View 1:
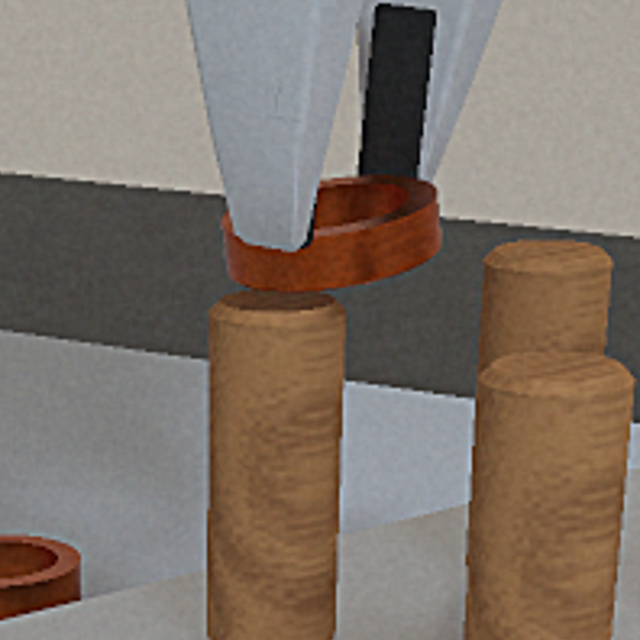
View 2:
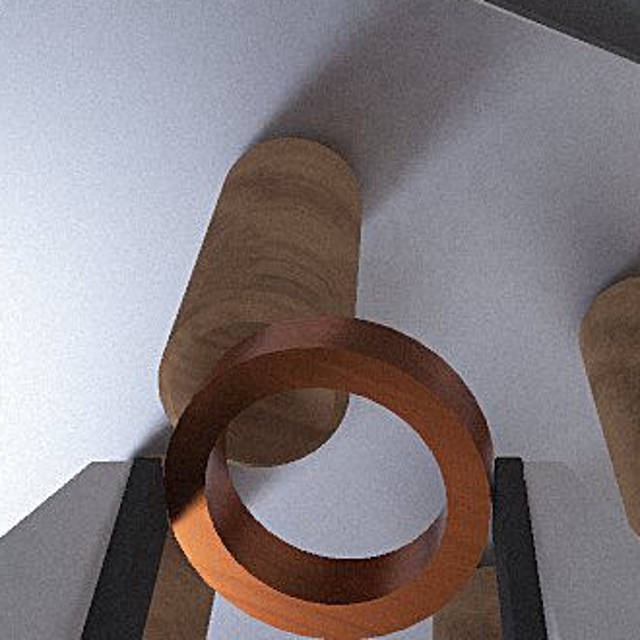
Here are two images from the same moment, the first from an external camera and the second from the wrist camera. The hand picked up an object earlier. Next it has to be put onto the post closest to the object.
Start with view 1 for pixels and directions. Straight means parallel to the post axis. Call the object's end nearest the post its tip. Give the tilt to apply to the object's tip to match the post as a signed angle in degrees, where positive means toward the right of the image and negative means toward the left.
-7.2°

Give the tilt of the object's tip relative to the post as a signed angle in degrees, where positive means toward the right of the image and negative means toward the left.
+7.2°

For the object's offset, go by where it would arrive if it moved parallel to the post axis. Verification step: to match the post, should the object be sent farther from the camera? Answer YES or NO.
NO

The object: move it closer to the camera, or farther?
Closer

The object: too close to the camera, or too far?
Too far

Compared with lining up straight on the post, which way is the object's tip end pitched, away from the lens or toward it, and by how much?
Away from the lens, 4.7°

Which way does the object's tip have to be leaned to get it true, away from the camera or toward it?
Toward

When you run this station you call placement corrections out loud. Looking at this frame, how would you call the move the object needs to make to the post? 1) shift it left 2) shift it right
1

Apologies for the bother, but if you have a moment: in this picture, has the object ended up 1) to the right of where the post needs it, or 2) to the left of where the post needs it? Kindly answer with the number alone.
1

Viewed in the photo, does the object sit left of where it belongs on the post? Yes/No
No
